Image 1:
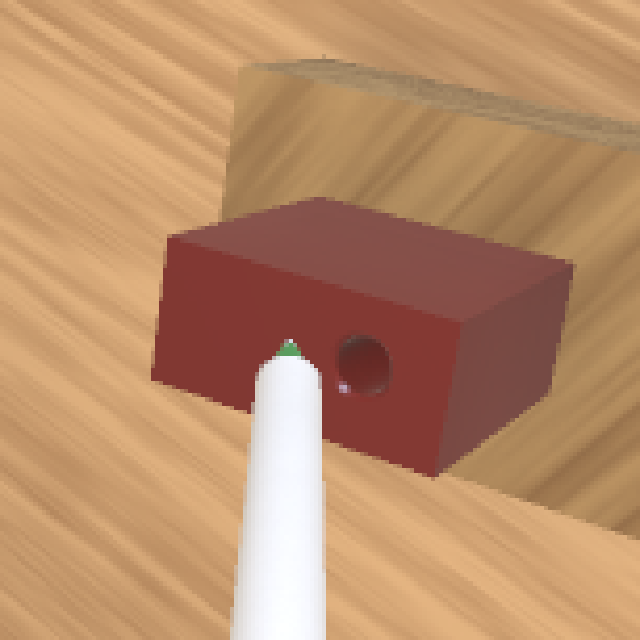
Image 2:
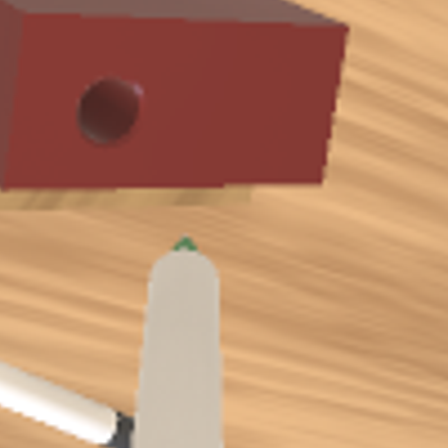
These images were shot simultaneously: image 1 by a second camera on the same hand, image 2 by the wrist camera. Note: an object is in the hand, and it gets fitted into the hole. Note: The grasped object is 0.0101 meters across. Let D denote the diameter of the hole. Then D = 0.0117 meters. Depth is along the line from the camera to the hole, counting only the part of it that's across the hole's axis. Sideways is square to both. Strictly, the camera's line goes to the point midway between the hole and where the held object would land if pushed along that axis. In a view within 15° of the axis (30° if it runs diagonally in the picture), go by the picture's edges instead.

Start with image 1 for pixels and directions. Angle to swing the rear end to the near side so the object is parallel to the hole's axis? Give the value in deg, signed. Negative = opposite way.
-23
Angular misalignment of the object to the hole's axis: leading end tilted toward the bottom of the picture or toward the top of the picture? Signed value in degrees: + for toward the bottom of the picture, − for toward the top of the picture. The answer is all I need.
-18
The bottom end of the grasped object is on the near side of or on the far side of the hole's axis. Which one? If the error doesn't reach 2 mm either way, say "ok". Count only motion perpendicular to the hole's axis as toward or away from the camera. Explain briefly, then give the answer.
Image 1: leading end at [290, 341], hole at [361, 366]
Image 2: leading end at [185, 236], hole at [111, 111]
Let g be the gap along the axis, d the offset away from image 1's camera, and s the offset downward in image 1
s ≈ -9.5 mm
In image 1 it looks 8.9 mm out along the axis: 0.5 g + 0.86 d + 0.03 s = 8.9
In image 2 it looks 10.3 mm across the axis (down is positive): -0.92 d - 0.39 s = 10.3
Solving: g = 30.7 mm, d = -7.2 mm
Answer: Near side
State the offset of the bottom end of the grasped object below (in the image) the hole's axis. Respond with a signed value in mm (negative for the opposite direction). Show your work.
Leading end at [290, 341], hole at [361, 366]
Gap along the axis ≈ 30.5 mm
Pushed straight in, it lands at [369, 307]
Its miss has a component of 50.5 px toward the top of the picture
Scale that way ≈ 5.3 px/mm
Offset = 50.5 / 5.3 = 9.5 mm
Answer: -9.5
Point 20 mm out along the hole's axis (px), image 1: [311, 392]
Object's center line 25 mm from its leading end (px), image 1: [288, 394]
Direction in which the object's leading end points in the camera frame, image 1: [0.01, -0.25, 0.97]
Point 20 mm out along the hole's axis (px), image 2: [163, 145]
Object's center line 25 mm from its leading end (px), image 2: [183, 292]
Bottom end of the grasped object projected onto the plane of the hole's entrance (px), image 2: [104, 177]
